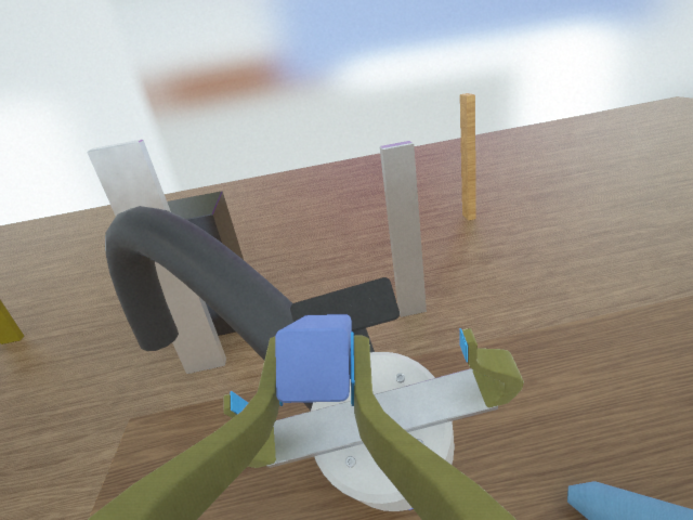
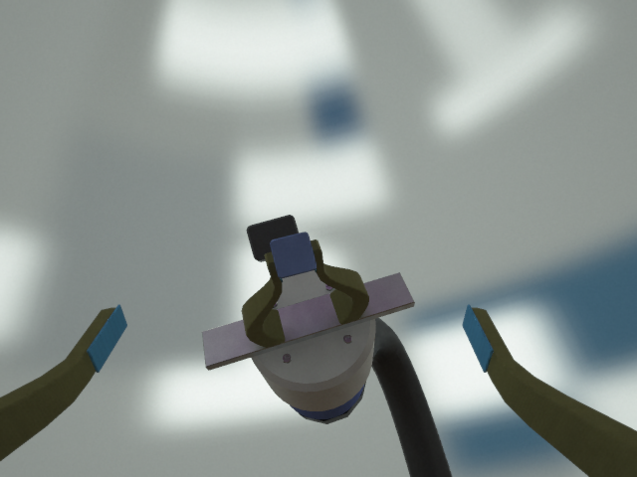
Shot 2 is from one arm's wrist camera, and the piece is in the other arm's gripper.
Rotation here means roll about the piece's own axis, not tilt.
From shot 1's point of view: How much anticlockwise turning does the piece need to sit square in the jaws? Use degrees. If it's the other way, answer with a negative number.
-2
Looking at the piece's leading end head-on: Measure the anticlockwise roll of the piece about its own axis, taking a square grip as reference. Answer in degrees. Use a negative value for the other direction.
-2
